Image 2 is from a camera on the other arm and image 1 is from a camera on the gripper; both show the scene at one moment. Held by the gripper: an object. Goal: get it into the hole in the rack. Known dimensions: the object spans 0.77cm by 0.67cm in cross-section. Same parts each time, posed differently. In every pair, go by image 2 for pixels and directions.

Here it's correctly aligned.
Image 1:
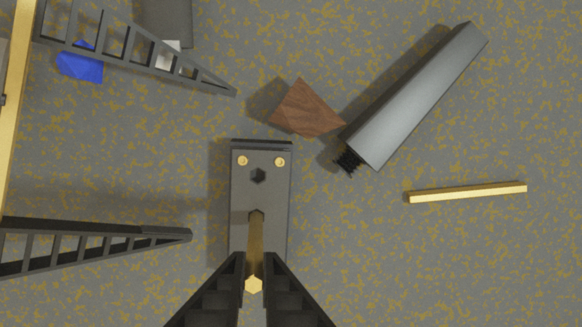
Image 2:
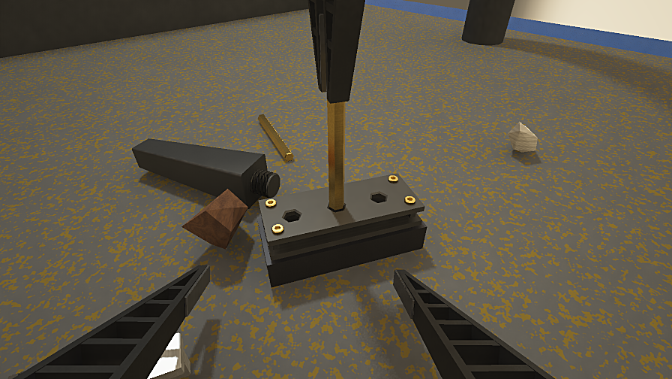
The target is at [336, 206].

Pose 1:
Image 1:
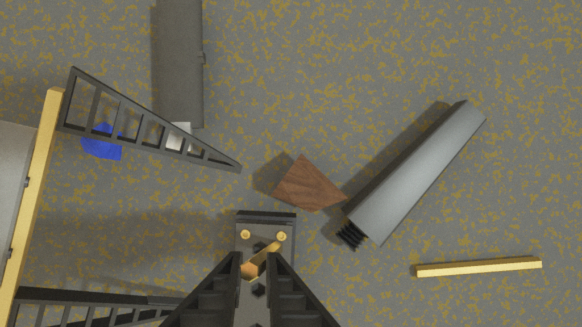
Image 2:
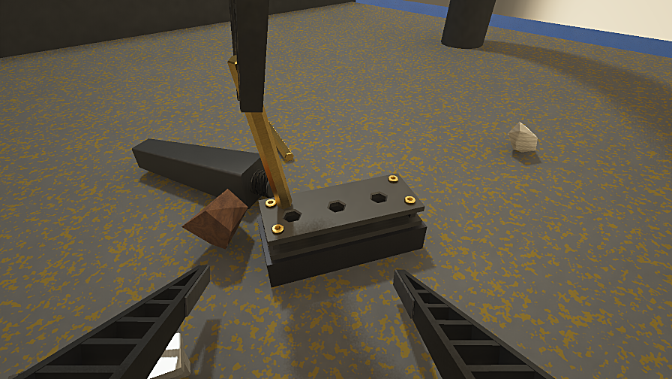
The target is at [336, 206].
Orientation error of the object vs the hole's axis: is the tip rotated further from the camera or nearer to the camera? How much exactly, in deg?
7° further
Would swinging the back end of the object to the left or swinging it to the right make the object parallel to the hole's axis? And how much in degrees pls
7° right
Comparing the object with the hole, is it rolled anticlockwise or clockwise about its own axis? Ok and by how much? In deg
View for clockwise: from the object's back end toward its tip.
5° anticlockwise

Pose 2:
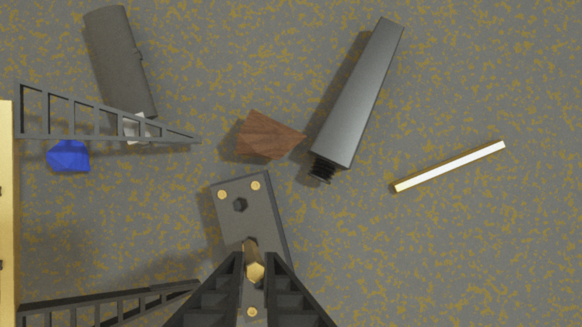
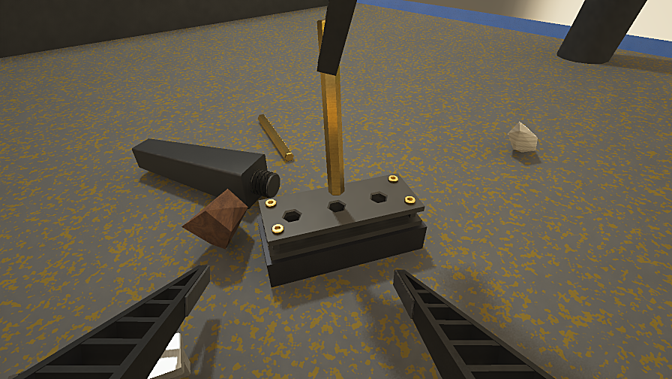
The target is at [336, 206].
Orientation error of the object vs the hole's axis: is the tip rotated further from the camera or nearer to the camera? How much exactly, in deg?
7° nearer
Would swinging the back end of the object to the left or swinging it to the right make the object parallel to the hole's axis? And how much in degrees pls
3° right
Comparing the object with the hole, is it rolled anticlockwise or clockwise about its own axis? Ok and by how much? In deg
17° clockwise

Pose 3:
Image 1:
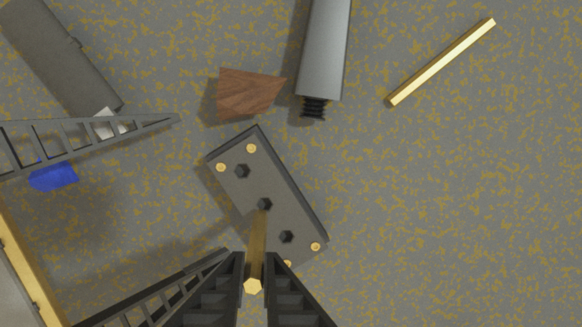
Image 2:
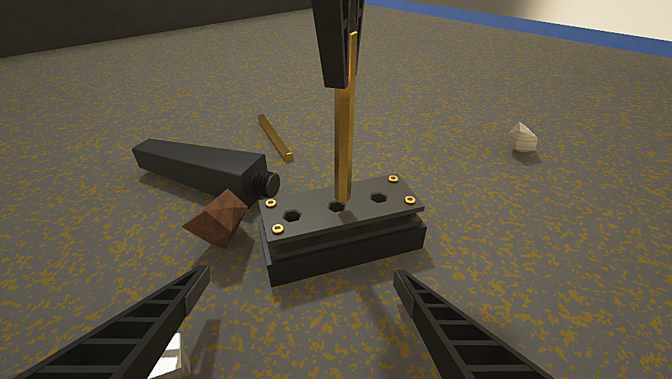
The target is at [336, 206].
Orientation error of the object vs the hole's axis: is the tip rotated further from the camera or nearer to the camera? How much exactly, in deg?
1° further
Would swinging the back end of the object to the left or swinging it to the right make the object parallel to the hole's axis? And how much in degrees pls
0°
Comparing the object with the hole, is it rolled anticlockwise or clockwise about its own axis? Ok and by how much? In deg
19° clockwise

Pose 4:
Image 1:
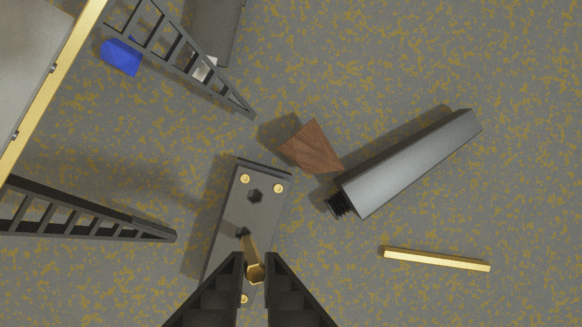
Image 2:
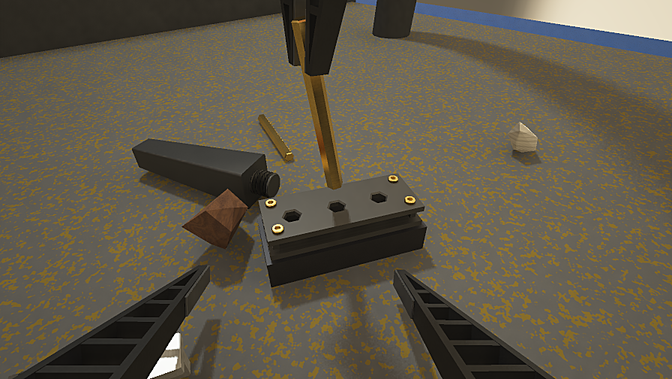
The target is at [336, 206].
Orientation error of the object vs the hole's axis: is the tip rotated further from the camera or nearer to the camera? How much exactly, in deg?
2° further
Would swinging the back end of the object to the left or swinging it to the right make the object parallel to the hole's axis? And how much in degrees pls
9° right
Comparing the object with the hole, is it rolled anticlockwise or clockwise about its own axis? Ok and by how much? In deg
0°

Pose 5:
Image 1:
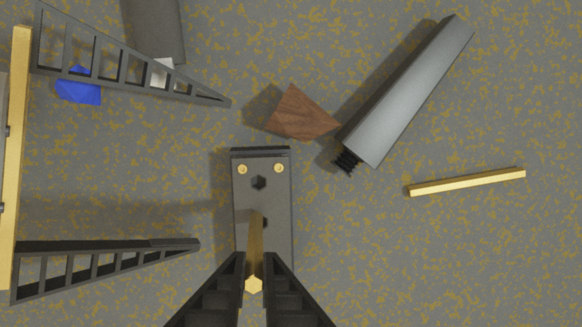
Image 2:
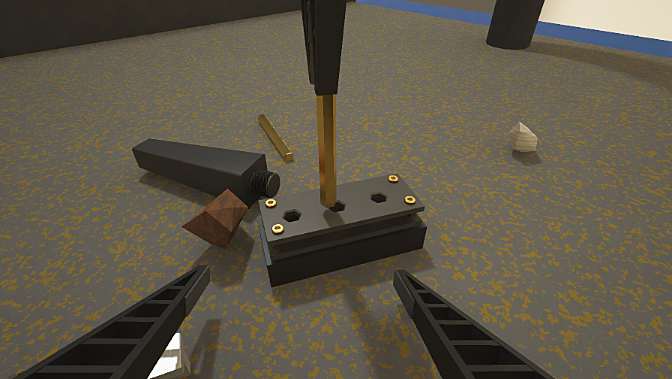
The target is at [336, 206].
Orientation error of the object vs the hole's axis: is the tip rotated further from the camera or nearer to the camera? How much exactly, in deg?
0°
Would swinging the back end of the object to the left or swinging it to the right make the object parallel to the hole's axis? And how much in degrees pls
0°
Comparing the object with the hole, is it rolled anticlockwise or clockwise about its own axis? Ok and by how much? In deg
5° clockwise
